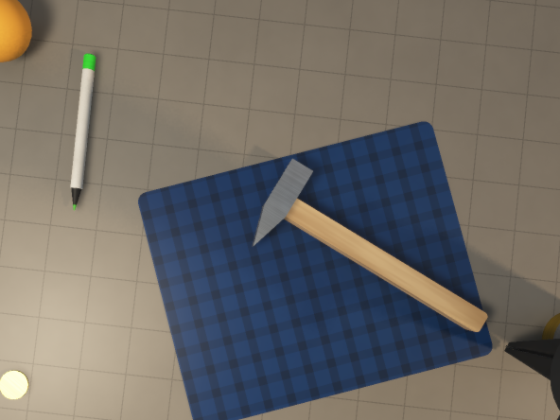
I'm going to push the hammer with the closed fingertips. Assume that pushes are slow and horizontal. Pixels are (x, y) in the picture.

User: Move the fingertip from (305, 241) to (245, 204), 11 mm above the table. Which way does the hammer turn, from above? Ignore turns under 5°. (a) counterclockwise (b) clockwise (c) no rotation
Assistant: b
